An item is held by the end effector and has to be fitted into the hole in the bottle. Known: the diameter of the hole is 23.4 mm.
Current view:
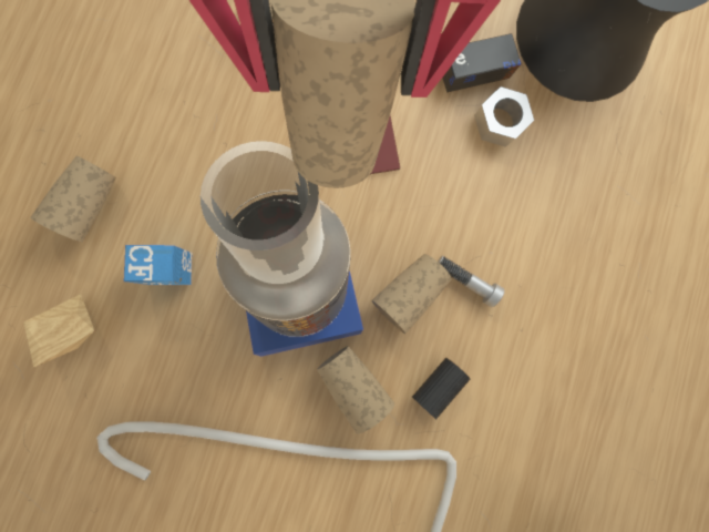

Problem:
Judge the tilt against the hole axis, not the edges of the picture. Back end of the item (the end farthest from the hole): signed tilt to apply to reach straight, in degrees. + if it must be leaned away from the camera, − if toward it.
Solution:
-16°

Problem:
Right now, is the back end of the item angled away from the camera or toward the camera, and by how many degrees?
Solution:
Away from the camera, 16 degrees

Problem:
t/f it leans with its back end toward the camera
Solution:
false

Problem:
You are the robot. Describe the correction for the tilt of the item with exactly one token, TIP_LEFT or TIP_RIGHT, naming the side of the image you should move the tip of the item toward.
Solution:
TIP_RIGHT

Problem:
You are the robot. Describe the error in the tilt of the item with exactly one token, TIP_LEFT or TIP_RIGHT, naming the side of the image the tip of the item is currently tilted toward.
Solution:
TIP_LEFT

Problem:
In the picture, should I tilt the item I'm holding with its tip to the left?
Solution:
No

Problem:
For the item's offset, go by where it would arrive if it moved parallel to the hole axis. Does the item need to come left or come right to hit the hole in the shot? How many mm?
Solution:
Left, 19 mm

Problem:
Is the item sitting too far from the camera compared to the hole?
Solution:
Yes
